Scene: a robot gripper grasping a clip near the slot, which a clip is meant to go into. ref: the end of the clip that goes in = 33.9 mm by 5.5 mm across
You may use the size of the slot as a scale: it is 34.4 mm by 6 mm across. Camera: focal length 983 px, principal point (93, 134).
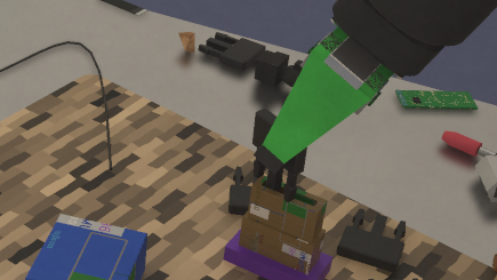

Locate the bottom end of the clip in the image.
(273, 187)

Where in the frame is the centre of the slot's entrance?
(289, 193)

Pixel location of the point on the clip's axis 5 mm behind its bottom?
(274, 180)

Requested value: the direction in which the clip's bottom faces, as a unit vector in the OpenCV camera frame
[0.01, 0.81, 0.59]

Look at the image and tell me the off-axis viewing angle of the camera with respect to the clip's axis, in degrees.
51°

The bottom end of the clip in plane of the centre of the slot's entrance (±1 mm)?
Yes

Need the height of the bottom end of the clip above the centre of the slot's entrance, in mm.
0.3 mm

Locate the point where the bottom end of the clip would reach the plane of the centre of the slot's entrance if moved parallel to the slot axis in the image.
(273, 187)

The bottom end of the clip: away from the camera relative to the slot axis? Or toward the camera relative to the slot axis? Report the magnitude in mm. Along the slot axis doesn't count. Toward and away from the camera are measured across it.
Away, 2.6 mm

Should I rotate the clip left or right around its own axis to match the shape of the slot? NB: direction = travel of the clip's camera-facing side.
Right

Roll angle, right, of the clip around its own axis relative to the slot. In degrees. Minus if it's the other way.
-23

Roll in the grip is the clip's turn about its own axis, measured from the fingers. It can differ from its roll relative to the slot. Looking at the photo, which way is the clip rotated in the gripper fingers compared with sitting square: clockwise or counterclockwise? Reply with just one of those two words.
clockwise

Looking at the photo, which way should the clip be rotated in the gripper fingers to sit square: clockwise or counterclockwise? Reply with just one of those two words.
counterclockwise

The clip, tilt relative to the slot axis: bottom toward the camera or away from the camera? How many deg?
Away, 2°

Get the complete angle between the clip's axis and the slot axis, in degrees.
3°
